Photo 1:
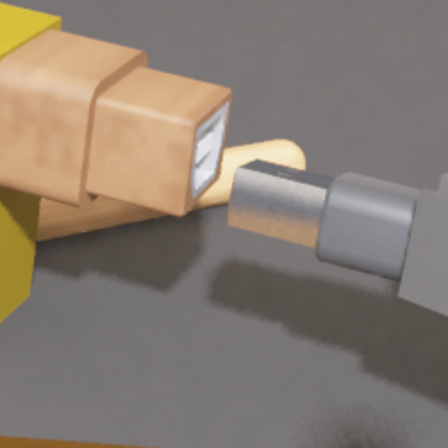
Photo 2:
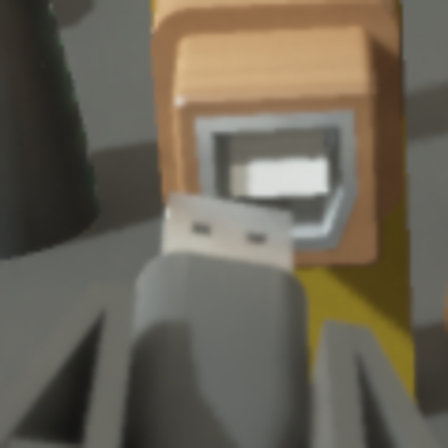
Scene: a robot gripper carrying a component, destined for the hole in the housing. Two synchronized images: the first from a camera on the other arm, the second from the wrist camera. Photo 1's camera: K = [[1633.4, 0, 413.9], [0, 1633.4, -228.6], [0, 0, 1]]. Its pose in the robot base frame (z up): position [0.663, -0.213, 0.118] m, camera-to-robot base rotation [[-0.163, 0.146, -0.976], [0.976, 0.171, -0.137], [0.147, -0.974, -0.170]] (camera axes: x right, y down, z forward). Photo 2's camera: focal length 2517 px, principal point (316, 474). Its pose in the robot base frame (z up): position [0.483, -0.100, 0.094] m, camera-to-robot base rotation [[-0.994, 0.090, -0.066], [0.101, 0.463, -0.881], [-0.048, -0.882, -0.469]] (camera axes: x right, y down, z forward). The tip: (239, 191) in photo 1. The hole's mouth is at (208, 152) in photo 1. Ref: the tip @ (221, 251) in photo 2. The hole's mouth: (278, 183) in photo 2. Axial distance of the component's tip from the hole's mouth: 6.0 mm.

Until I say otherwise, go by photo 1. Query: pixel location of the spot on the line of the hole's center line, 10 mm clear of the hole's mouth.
(282, 170)
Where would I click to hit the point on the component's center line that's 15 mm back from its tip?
(354, 220)
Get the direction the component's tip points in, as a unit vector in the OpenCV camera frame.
[-0.96, -0.18, 0.22]
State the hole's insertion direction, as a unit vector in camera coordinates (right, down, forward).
[-0.96, -0.18, 0.22]
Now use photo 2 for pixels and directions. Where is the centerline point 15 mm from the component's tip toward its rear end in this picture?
(215, 348)
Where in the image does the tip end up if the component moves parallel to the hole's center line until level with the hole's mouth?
(223, 217)
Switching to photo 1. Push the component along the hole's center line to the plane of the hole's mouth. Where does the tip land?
(194, 179)
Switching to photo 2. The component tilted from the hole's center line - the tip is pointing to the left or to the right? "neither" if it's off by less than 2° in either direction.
neither
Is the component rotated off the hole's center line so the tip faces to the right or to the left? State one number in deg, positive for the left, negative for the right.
0
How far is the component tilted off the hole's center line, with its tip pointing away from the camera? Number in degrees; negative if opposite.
0
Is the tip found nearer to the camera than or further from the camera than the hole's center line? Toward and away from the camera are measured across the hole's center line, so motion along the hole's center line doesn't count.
Further
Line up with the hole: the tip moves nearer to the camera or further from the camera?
Nearer
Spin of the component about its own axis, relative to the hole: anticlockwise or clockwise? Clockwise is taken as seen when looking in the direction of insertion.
Clockwise
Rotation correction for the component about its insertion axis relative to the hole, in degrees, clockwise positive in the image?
-13
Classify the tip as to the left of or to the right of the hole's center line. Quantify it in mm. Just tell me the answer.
4 mm left
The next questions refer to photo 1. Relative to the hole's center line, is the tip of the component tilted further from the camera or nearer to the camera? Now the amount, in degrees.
0°
